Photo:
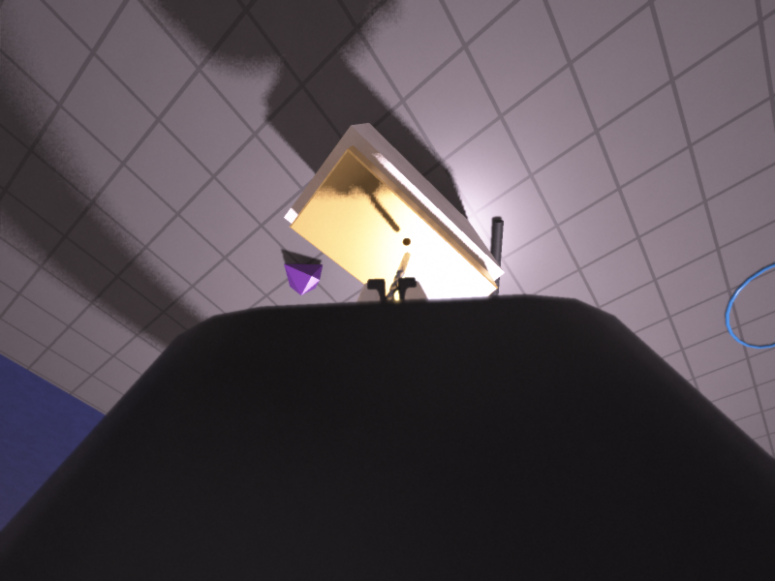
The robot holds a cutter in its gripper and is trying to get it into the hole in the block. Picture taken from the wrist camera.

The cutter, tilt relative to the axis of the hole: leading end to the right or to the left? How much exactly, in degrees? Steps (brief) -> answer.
Leading end at [407, 255]
30 mm back along its center line: [398, 278]
If it were straight, that would be at [409, 284]
The difference has a component of 10.3 px to the left
At about 2.57 px/mm, that's 10.3 / 2.57 = 4.0 mm
Its back end leans asin(4.0 / 30) = 8° that way, so its leading end points to the right
Final answer: 8 deg right
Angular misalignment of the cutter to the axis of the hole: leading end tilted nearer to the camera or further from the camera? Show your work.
If it were straight, the cutter would be seen about 23° from end-on
It's seen about 18° from end-on
Its back end leans 23 - 18 = 5° nearer to the camera, so its leading end points further from the camera
Final answer: Further
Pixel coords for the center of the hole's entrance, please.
[406, 241]
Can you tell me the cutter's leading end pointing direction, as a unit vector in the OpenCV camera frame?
[0.17, -0.40, 0.90]
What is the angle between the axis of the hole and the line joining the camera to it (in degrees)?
20
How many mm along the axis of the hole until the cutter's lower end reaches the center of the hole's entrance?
15.2 mm
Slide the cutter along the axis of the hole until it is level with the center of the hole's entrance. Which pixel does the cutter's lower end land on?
[406, 243]
